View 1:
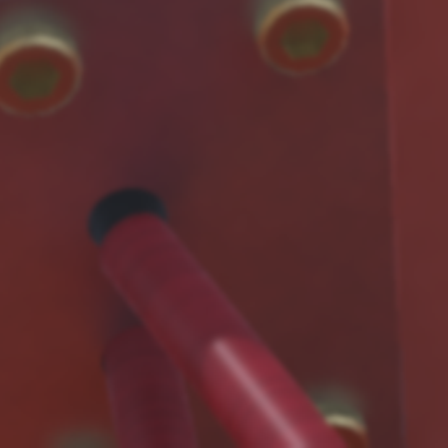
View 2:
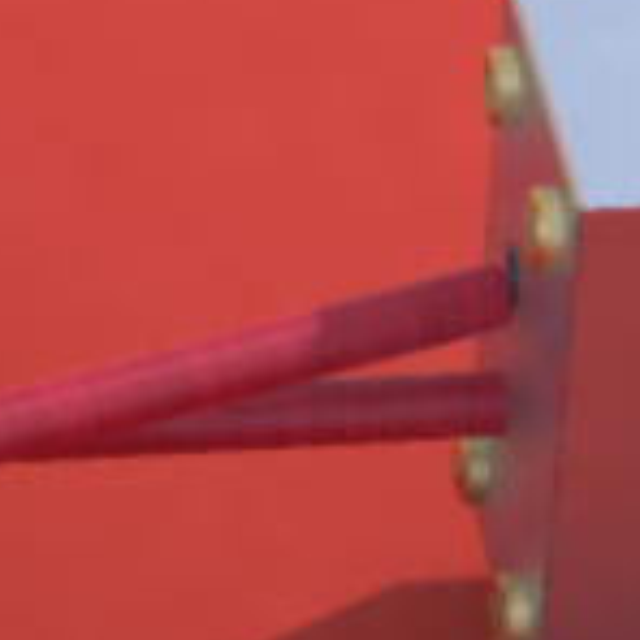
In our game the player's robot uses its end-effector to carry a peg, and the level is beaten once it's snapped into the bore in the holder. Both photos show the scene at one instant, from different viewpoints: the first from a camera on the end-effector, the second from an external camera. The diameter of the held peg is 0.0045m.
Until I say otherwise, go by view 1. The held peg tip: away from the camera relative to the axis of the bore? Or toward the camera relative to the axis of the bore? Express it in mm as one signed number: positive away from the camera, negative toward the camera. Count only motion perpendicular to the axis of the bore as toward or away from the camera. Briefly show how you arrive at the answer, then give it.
View 1: tip at (131, 243), bore at (127, 220)
View 2: tip at (500, 293), bore at (512, 278)
Let g be the gap along the axis, d the offset away from view 1's camera, and s the offset to the right in view 1
s ≈ 0.0 mm
In view 1 it looks 1.4 mm out along the axis: 0.59 g + 0.8 d = 1.4
In view 2 it looks 0.8 mm out along the axis: 0.98 g + 0.1 d - 0.15 s = 0.8
Solving: g = 0.7 mm, d = 1.2 mm
Answer: 1.2
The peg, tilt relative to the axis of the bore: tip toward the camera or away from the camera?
Toward
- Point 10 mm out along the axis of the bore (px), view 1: (147, 323)
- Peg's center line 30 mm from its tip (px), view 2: (85, 405)
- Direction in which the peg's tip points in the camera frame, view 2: [0.91, -0.24, 0.32]
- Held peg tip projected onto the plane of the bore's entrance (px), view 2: (511, 293)
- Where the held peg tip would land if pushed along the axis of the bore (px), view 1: (130, 236)
